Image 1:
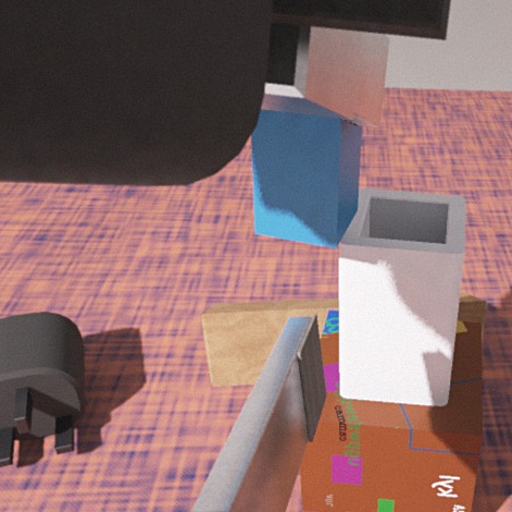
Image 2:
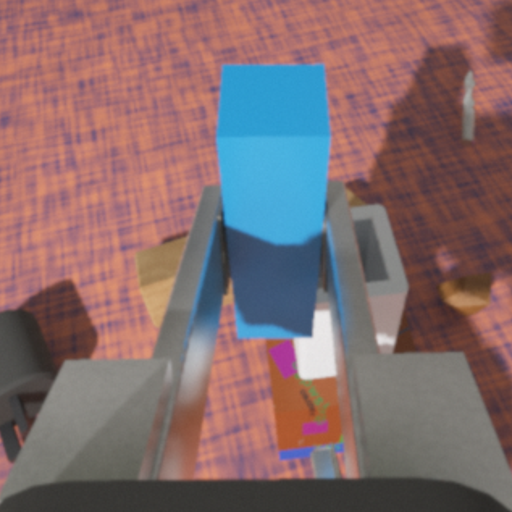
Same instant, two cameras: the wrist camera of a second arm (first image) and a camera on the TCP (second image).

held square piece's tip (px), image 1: (308, 221)

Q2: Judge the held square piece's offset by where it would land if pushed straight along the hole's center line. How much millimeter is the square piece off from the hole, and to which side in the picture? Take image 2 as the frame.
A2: 22.4 mm to the left

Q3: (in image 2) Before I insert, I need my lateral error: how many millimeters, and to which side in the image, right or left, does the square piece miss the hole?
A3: 22.4 mm, left
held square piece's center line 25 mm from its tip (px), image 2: (274, 259)
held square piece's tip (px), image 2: (275, 304)

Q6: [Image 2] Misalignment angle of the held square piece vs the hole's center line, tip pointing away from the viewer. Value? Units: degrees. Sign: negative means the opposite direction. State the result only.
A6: -1.0

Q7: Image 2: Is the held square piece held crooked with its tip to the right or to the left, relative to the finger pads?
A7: left
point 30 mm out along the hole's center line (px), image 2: (347, 198)
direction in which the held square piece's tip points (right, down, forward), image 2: [0.02, 0.67, 0.74]
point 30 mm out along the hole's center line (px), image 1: (411, 127)
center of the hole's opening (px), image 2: (343, 251)
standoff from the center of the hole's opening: 8.4 mm
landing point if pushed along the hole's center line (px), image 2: (276, 317)

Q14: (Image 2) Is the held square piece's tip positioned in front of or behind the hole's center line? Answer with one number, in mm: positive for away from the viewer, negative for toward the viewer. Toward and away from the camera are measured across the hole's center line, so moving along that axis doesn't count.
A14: -25.6

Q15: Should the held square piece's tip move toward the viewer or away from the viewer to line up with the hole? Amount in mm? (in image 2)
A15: 25.6 mm away
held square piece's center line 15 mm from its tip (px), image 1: (308, 172)

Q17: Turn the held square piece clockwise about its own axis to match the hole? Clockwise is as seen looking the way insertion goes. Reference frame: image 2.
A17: no

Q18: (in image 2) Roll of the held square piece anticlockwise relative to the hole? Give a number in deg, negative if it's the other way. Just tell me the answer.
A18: -6.7
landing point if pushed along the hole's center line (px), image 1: (309, 247)
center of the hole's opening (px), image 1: (406, 218)
